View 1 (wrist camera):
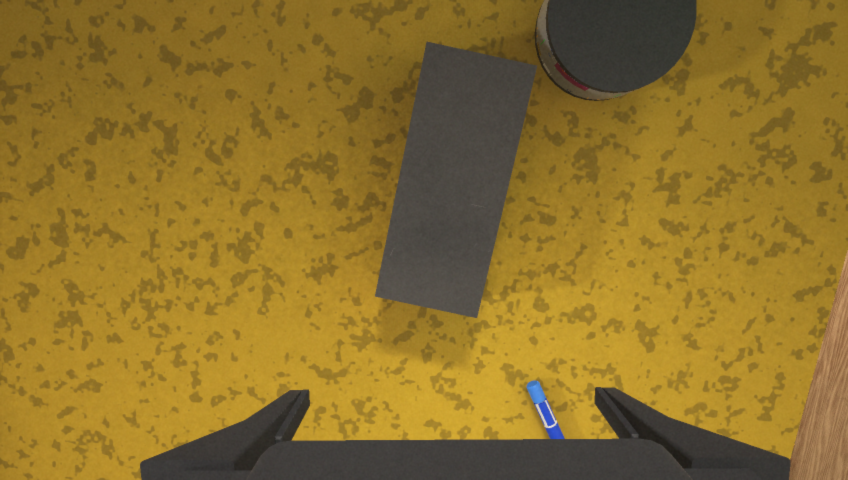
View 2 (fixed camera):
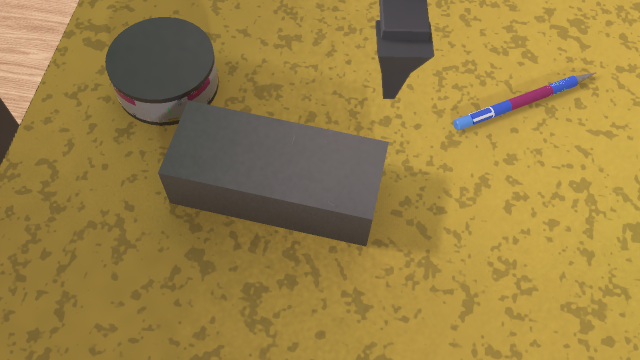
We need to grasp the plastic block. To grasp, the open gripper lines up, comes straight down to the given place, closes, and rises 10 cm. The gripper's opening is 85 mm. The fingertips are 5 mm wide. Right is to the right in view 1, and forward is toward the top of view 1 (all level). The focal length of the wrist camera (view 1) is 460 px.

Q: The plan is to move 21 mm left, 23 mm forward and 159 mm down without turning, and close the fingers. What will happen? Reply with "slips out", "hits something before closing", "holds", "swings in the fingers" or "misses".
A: hits something before closing

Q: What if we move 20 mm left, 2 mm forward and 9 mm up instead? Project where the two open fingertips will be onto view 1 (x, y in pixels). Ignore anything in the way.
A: (231, 405) and (533, 403)

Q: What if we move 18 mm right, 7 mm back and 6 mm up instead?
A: (366, 431) and (663, 429)
